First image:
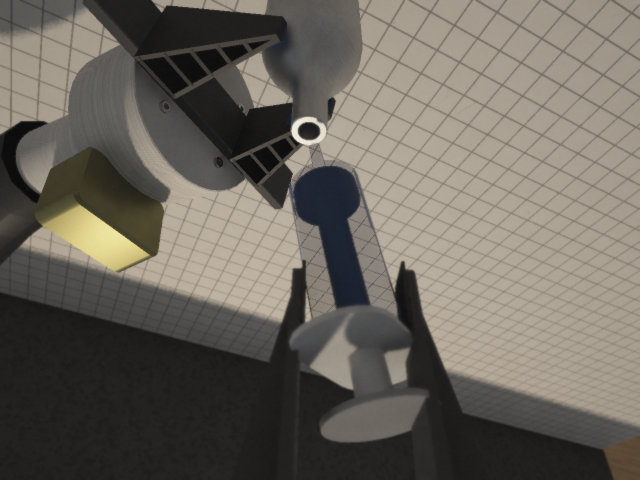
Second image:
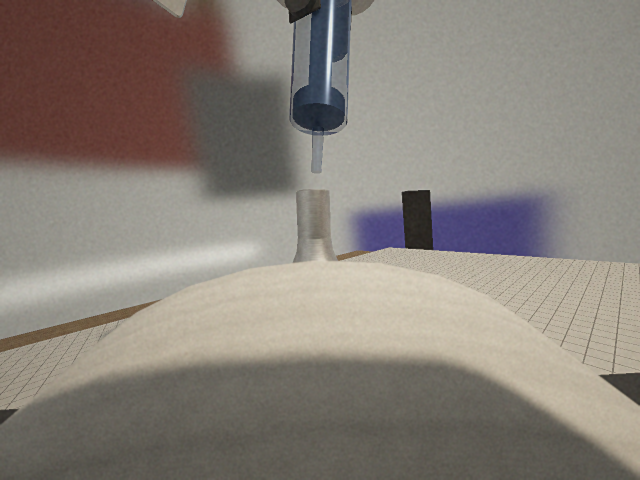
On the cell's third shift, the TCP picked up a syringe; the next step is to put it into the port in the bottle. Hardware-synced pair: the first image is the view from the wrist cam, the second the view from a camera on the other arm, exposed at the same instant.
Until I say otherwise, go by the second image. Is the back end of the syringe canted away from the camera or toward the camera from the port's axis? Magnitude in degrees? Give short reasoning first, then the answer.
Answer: Tip at x=316, y=172
50 mm back along its center line: x=321, y=43
If it were straight, that would be at x=311, y=24
The difference has a component of 16.3 px away from the camera
At about 2.12 px/mm, that's 16.3 / 2.12 = 7.7 mm
Its back end leans asin(7.7 / 50) = 9° that way, so its tip points toward the camera
Answer: Away, 9°
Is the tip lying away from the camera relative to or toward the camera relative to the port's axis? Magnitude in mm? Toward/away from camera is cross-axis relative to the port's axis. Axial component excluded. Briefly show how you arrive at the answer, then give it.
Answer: The second image: tip at x=316, y=172, port at x=312, y=190
The first image: tip at x=314, y=146, port at x=309, y=131
Let g be the gap along the axis, d the offset away from the second image's camera, and s the offset to the right in the second image
s ≈ 1.6 mm
In the second image it looks 6.8 mm out along the axis: 1.0 g - 0.1 d = 6.8
In the first image it looks 2.0 mm across the axis (right is positive): 0.85 d + 0.52 s = 2.0
Solving: g = 6.9 mm, d = 1.4 mm
Answer: Away, 1.4 mm
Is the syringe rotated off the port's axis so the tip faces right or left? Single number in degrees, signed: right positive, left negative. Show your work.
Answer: Tip at x=316, y=172
50 mm back along its center line: x=321, y=43
If it were straight, that would be at x=311, y=24
The difference has a component of 10.3 px right
At about 2.74 px/mm, that's 10.3 / 2.74 = 3.8 mm
Its back end leans asin(3.8 / 50) = 4° that way, so its tip points left
Answer: -4
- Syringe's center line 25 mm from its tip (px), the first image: x=327, y=200
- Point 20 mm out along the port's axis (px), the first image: x=307, y=172
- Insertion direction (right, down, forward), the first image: [0.01, -0.78, 0.62]
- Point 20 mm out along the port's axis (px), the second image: x=310, y=134
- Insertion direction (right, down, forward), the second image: [0.03, 0.99, 0.11]
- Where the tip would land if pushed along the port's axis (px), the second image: x=317, y=190
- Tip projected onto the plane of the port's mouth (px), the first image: x=314, y=133
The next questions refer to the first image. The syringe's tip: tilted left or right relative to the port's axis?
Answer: Left
